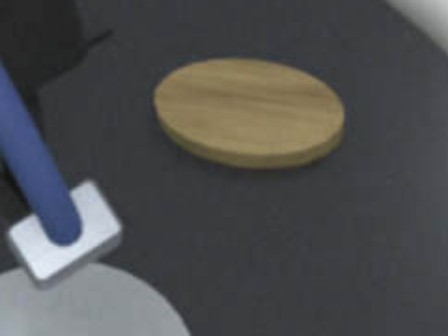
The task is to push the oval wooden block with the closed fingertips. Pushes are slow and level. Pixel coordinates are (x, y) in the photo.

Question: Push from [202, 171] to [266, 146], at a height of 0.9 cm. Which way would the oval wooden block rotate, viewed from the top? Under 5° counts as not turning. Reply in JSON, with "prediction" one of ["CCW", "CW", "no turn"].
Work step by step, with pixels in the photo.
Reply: In the photo, it goes mostly right.
The center of mass is at [249, 112].
The push's line passes below the center of mass.
Pushing right, below the center of mass, turns it counterclockwise.
Answer: {"prediction": "CCW"}
